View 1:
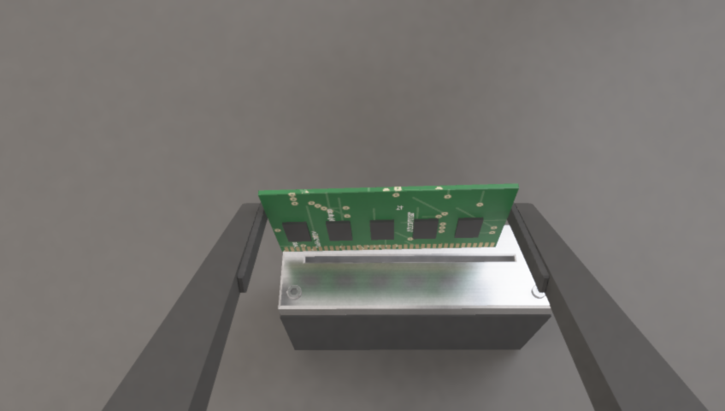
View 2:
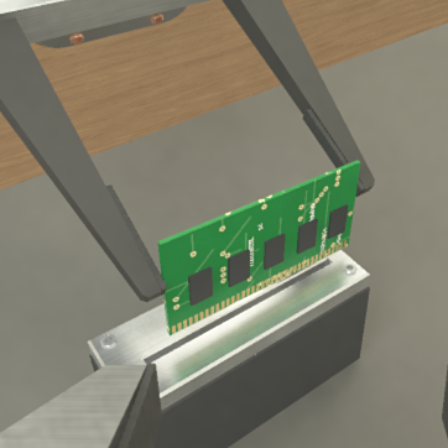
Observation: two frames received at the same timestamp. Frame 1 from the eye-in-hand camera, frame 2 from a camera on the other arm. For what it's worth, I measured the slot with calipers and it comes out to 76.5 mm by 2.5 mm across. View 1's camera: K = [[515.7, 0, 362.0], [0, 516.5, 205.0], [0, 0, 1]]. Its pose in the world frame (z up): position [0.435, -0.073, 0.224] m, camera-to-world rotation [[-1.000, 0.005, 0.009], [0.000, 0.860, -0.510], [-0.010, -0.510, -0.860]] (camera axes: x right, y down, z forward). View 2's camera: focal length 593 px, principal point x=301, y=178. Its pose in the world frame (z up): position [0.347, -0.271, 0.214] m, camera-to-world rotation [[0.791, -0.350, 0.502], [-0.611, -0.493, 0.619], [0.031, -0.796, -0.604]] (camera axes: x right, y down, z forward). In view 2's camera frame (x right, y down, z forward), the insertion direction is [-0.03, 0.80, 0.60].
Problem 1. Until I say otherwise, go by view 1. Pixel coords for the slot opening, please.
x=409, y=258
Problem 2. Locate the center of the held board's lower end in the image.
x=387, y=247
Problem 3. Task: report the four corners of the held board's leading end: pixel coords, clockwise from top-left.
x=287, y=248, x=490, y=243, x=491, y=247, x=286, y=252
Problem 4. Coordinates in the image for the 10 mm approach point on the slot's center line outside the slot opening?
x=411, y=246
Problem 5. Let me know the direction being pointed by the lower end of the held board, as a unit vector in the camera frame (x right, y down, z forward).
[0.05, 0.51, 0.86]
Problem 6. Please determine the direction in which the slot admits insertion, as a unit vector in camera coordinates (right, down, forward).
[0.01, 0.51, 0.86]
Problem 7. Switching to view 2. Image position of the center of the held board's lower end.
x=266, y=285
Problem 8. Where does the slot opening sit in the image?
x=245, y=306
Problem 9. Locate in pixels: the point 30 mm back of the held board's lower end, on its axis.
x=268, y=219
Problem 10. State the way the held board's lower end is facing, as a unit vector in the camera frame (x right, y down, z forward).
[-0.06, 0.81, 0.58]
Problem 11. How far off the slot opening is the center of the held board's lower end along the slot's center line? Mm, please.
6.3 mm
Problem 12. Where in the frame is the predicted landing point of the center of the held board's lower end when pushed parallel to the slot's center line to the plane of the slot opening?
x=266, y=297
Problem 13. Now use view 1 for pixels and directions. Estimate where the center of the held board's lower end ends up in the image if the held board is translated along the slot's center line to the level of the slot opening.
x=387, y=255
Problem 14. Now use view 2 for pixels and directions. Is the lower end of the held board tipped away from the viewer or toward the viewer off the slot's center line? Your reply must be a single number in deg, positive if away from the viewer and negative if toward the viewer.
-1
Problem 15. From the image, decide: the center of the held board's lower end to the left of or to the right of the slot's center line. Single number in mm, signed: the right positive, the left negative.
7.5
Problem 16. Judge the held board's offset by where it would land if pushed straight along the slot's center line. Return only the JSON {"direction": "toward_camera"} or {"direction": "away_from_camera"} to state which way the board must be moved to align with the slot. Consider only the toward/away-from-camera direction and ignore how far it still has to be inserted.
{"direction": "toward_camera"}
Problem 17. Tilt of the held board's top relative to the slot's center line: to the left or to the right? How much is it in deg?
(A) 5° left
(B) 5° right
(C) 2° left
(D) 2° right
D
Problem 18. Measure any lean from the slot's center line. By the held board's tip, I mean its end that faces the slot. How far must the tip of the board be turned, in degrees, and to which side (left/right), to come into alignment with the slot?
2 degrees, right
